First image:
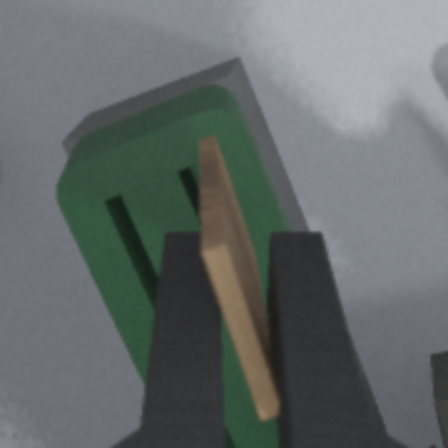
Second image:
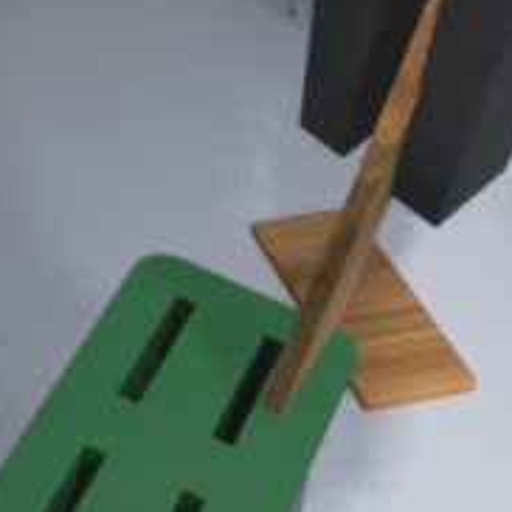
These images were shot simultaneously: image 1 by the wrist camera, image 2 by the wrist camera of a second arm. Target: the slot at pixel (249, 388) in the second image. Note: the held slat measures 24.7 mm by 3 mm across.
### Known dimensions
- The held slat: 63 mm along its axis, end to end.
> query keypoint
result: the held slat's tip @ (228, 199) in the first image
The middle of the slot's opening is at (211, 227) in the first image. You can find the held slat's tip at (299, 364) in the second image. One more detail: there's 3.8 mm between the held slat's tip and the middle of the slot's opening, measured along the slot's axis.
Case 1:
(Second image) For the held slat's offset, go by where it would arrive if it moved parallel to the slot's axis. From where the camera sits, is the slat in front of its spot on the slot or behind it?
behind

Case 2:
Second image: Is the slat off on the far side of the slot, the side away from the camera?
Yes

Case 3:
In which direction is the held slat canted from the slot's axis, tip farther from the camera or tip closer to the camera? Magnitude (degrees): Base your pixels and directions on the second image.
closer, 0.3°

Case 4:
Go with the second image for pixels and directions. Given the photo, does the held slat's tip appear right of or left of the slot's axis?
right

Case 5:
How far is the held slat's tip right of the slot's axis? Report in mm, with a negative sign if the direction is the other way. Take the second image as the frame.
+5.5

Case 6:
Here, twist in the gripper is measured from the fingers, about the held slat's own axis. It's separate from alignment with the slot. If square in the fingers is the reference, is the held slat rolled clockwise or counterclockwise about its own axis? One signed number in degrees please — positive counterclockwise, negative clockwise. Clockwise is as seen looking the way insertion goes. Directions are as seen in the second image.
+18.5

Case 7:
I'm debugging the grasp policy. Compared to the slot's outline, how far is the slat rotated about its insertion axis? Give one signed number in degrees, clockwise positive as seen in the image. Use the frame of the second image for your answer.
4.0°
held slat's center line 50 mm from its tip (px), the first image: (239, 298)
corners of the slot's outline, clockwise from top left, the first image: (177, 171), (194, 164), (244, 281), (227, 288)
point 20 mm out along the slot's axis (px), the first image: (213, 262)
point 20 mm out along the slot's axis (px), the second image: (290, 285)
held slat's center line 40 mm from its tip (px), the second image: (399, 133)
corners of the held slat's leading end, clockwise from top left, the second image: (319, 315), (336, 323), (278, 418), (259, 408)
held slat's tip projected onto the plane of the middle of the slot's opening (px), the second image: (291, 383)
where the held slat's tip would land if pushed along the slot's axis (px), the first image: (227, 194)

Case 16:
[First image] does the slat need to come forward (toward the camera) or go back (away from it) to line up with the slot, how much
back, 6.3 mm

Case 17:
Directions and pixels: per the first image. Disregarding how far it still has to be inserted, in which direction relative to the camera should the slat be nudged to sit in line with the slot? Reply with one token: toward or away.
away

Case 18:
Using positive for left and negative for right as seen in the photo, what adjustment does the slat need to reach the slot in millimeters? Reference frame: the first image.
+3.6 mm

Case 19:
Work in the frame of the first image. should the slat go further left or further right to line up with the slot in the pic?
further left
